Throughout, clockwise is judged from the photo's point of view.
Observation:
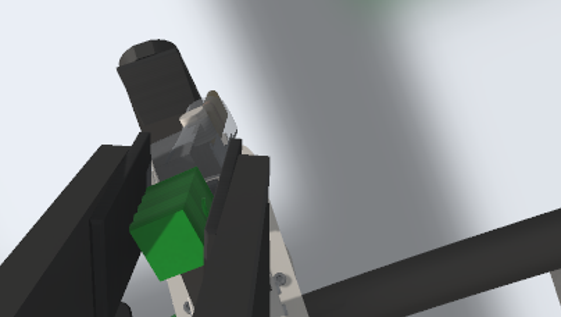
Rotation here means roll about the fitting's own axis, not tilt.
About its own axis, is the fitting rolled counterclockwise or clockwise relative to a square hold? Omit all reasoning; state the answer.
Counterclockwise

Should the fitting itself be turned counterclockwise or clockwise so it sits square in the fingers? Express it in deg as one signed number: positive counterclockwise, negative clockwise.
-29
